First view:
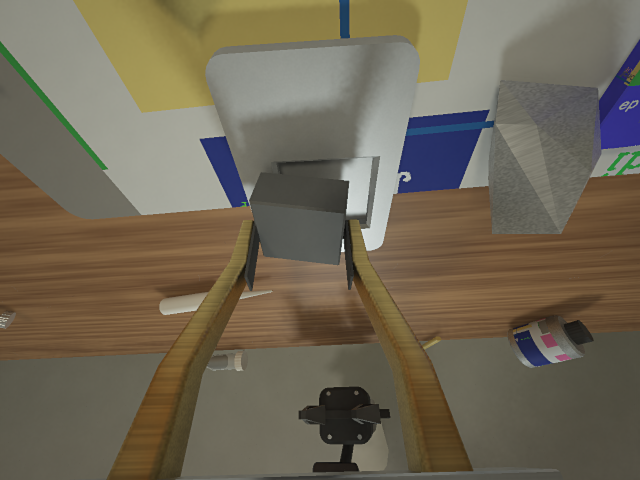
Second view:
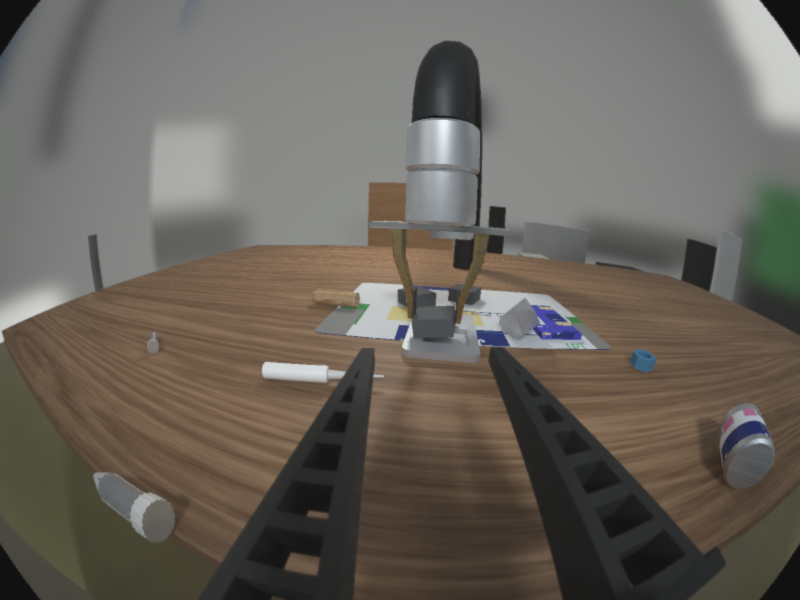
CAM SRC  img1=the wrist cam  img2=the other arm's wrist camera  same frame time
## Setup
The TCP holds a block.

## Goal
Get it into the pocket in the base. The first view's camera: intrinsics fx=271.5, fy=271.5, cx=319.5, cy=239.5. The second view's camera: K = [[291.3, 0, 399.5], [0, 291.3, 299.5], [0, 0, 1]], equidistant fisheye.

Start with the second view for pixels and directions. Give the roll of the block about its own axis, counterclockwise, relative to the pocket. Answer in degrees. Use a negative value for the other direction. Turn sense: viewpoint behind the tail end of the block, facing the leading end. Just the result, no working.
-4
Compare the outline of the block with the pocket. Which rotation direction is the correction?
Counterclockwise
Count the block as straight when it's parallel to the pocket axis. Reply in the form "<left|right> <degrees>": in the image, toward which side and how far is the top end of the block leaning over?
left 9
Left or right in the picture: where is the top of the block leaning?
Left
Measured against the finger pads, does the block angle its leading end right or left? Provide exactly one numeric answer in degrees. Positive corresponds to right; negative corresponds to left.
9
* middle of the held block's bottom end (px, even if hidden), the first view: (306, 206)
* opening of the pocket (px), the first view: (326, 199)
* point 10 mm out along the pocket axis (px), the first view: (327, 213)
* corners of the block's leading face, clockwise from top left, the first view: (263, 172), (347, 180), (340, 234), (273, 227)
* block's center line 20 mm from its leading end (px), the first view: (299, 237)
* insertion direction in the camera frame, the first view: [-0.02, -0.78, 0.63]
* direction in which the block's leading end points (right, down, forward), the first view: [0.13, -0.78, 0.61]
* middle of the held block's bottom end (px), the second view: (435, 330)
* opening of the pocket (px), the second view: (445, 333)
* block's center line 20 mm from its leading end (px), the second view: (434, 312)
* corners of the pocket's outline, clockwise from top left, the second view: (426, 324), (465, 327), (467, 344), (422, 340)
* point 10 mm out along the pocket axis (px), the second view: (446, 324)
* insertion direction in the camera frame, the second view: [-0.03, 0.96, 0.29]
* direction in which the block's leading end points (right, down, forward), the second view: [0.12, 0.95, 0.27]
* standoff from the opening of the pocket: 3.3 mm
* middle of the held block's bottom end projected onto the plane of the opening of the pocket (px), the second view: (435, 333)
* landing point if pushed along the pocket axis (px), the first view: (306, 202)
